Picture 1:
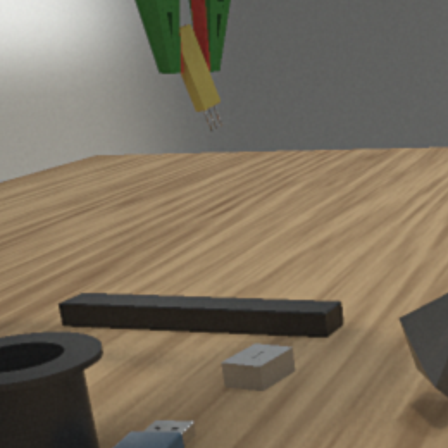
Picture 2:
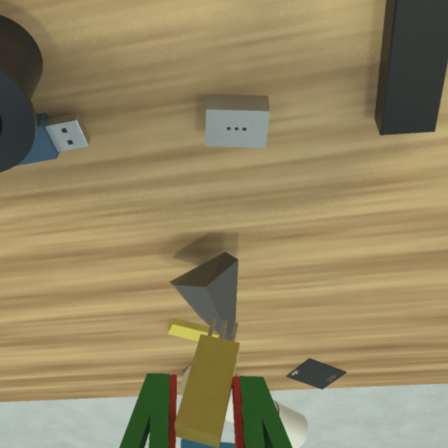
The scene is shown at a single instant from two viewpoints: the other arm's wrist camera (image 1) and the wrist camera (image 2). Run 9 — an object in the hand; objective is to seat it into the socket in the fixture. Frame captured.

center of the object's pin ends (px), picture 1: (217, 128)
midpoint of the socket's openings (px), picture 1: (257, 354)
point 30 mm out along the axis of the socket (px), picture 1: (246, 266)
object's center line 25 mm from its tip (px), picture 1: (183, 45)
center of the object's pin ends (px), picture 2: (225, 321)
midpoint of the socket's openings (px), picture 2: (236, 129)
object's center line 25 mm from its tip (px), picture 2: (201, 415)
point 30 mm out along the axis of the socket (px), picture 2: (238, 192)
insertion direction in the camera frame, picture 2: [0.09, -0.64, 0.76]
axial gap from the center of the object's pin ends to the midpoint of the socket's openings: 0.0736 m
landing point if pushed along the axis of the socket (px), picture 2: (224, 126)
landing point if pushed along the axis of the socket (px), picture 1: (248, 358)

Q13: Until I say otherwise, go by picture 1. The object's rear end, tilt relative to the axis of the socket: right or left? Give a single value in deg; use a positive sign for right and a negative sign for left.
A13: -15

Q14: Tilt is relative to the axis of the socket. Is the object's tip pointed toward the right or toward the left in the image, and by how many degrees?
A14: Toward the right, 15°

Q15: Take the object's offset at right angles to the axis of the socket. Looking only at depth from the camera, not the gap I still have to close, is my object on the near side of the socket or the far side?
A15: It's on the near side.

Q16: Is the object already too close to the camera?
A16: Yes

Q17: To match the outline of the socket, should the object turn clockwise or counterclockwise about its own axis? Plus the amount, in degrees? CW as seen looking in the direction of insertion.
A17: counterclockwise, 1°

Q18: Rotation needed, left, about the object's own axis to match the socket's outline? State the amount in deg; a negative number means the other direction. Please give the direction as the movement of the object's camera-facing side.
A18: -1

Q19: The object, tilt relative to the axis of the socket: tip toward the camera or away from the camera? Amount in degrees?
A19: away, 3°
